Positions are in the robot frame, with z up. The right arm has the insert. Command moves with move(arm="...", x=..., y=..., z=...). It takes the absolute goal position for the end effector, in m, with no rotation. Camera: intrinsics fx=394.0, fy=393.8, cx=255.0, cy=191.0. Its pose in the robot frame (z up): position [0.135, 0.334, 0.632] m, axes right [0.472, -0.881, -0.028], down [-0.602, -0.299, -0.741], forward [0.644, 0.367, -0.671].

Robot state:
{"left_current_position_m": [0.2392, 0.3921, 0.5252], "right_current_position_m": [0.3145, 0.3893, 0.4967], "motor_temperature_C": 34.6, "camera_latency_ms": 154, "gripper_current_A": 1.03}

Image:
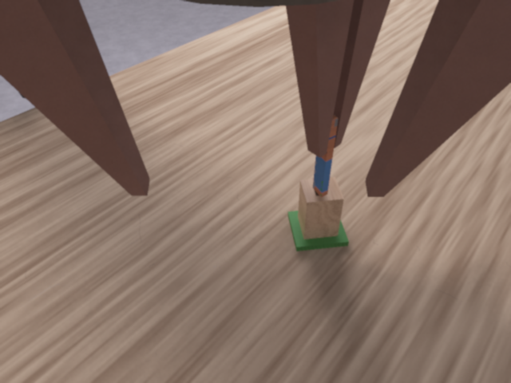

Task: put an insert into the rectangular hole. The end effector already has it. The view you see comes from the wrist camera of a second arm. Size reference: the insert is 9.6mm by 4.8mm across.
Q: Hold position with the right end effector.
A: move(arm="right", x=0.3145, y=0.3893, z=0.4967)
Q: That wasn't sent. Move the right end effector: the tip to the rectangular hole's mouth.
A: move(arm="right", x=0.3171, y=0.3911, z=0.4954)
